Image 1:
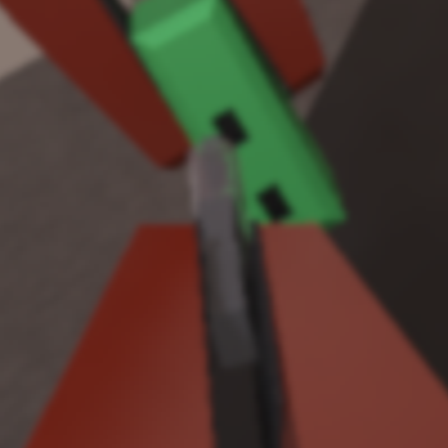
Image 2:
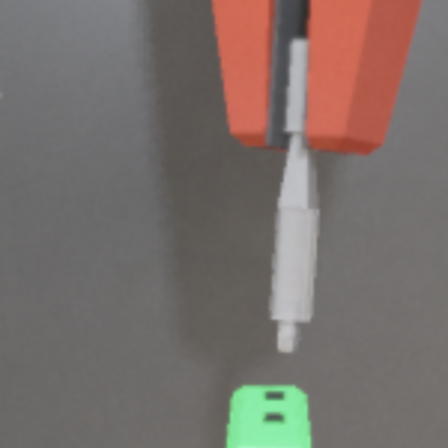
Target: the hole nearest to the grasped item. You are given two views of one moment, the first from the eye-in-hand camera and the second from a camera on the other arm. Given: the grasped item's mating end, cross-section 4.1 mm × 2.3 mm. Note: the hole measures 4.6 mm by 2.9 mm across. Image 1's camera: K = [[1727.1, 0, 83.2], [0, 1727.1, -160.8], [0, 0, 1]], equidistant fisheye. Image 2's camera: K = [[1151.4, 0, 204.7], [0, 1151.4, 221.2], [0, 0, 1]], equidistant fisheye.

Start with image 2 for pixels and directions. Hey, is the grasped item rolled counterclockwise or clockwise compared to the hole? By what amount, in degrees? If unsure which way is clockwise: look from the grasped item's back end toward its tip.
Unclear from this view: somewhere between 37° clockwise and 3° clockwise. I'd look again from closer, or from another side.
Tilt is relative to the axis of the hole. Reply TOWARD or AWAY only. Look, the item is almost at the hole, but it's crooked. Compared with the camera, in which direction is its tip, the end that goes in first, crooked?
TOWARD
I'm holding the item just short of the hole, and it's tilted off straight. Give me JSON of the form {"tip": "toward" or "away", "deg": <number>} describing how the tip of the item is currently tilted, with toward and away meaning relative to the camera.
{"tip": "toward", "deg": 7}
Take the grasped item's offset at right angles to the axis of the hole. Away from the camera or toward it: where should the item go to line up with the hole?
Away from it
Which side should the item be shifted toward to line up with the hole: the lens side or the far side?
the far side
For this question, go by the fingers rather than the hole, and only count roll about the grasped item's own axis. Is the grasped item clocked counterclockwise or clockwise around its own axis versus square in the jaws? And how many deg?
Can't tell exactly from this view: somewhere between 6° counterclockwise and 41° counterclockwise. I'd look again from closer, or from another side.
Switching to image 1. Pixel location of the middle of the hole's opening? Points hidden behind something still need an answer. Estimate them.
[230, 129]
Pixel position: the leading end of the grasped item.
[214, 147]
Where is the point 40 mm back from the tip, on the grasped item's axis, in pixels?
[230, 311]
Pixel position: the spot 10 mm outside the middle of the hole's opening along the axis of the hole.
[233, 151]
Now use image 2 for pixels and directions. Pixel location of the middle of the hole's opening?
[274, 417]
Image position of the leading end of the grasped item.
[287, 350]
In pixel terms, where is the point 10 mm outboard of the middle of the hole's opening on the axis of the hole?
[276, 354]
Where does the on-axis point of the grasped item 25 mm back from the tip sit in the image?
[300, 180]
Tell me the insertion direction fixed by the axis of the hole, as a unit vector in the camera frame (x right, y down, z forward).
[-0.01, 0.99, 0.14]
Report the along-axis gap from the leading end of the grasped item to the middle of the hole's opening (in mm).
11.0 mm
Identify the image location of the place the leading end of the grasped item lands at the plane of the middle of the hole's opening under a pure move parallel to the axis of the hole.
[286, 422]
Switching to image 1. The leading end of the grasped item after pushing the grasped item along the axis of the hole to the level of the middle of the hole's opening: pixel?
[211, 123]
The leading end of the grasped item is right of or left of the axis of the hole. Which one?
Left
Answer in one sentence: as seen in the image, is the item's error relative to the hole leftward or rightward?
Its error is leftward.
